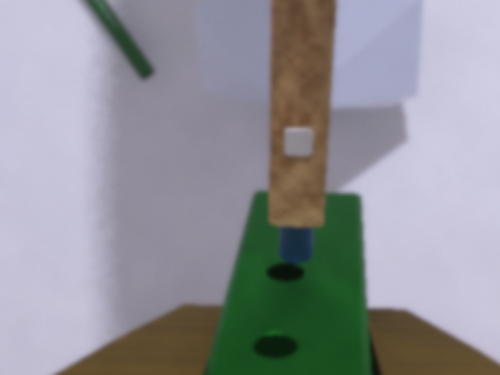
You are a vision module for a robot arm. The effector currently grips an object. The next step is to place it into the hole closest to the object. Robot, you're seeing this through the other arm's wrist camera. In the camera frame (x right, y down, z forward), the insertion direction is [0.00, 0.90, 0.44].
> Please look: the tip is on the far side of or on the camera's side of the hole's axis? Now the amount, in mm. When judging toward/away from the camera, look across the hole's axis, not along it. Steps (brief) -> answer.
Tip at [295, 255], hole at [285, 272]
Gap along the axis ≈ 1.8 mm
Pushed straight in, it lands at [295, 269]
Its miss has a component of 2.9 px away from the camera
Scale that way ≈ 3.99 px/mm
Offset = 2.9 / 3.99 = 0.7 mm
=> far side, 0.7 mm
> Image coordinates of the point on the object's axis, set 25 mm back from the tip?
[303, 43]
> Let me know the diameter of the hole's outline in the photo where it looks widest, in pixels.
38 px
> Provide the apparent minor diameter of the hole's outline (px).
18 px
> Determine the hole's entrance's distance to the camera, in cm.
9.1 cm
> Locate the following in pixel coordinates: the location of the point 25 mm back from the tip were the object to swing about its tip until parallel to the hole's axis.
[297, 42]
